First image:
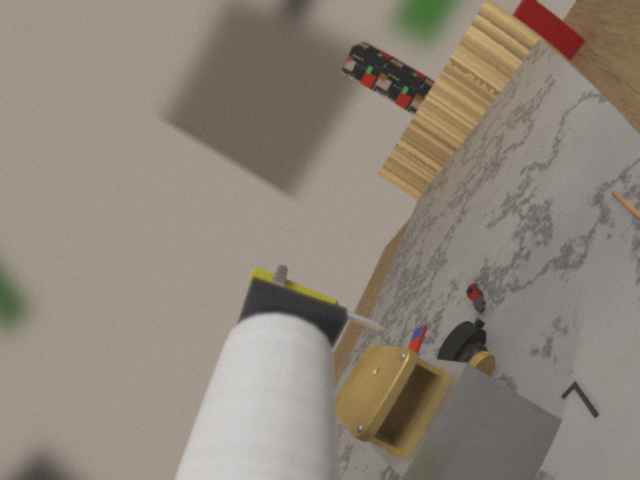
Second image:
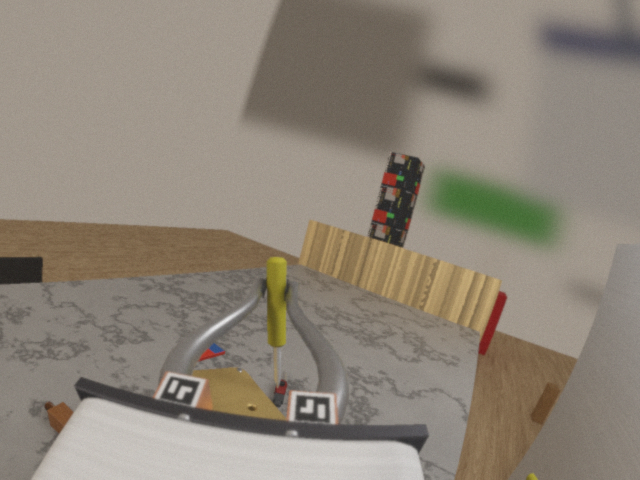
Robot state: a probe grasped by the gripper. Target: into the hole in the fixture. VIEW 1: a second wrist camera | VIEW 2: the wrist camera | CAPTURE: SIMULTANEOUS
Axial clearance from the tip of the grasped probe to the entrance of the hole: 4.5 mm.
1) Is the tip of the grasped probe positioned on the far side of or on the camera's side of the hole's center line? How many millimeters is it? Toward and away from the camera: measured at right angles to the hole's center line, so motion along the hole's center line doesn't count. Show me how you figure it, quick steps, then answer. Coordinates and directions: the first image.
The first image: tip at (385, 329), hole at (376, 370)
The second image: tip at (277, 387), hole at (252, 407)
Let g be the gap along the axis, d the offset away from the first image's camera, and s the offset downward in the first image
s ≈ -22.7 mm
In the first image it looks 8.0 mm out along the axis: 0.95 g + 0.32 d + 0.02 s = 8.0
In the second image it looks 13.8 mm across the axis (right is positive): -0.48 d - 0.88 s = 13.8
Solving: g = 4.6 mm, d = 12.9 mm
So: far side, 12.9 mm
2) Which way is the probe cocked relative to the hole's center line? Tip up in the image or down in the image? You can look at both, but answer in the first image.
up
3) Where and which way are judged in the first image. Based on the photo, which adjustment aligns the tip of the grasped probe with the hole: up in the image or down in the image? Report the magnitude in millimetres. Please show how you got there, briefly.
Tip at (385, 329), hole at (376, 370)
Gap along the axis ≈ 4.5 mm
Pushed straight in, it lands at (391, 333)
Its miss has a component of 39.5 px up in the image
Scale that way ≈ 1.74 px/mm
Offset = 39.5 / 1.74 = 22.7 mm
So: down, 22.7 mm
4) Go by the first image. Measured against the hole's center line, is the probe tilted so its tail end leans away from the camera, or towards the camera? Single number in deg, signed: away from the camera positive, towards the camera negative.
10
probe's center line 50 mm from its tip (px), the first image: (307, 298)
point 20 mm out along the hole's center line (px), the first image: (346, 353)
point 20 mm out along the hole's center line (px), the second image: (257, 382)
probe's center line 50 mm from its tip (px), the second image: (276, 318)
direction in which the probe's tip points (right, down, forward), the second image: [-0.02, 1.00, 0.08]
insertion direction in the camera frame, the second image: [-0.25, 0.96, 0.14]
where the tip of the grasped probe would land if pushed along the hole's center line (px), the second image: (276, 392)
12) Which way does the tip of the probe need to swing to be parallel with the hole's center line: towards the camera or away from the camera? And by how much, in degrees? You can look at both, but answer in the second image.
away, 4°
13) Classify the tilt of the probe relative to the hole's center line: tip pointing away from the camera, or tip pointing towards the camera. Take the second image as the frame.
towards
